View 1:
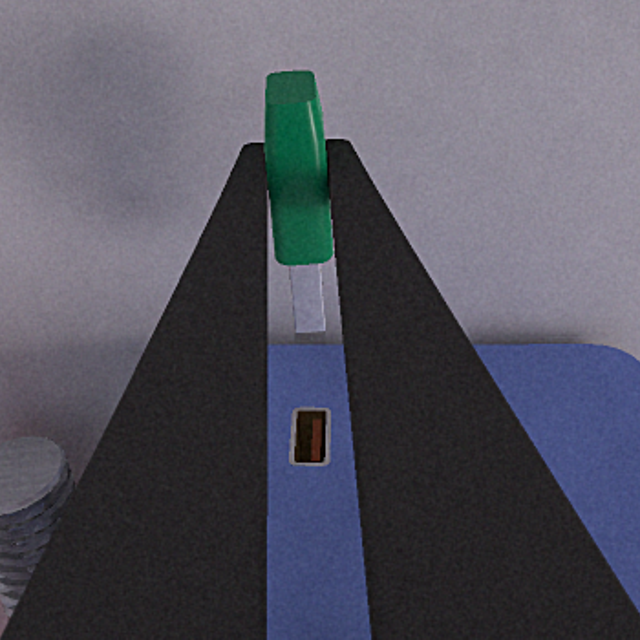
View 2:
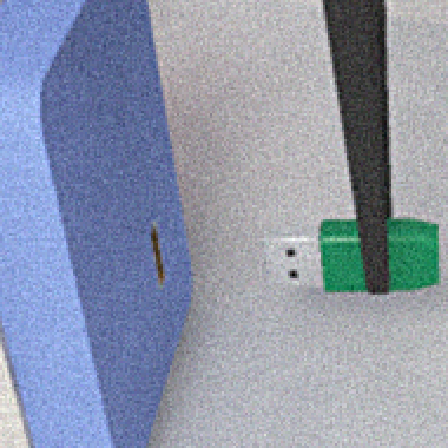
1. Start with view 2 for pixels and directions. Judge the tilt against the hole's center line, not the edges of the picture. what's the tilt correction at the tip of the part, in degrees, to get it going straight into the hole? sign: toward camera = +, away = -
-2.2°

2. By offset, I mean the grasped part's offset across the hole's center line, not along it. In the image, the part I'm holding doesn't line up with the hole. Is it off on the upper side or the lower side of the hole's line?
lower

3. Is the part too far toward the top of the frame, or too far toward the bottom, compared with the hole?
Too far toward the bottom

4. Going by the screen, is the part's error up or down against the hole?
The error is down on the screen.
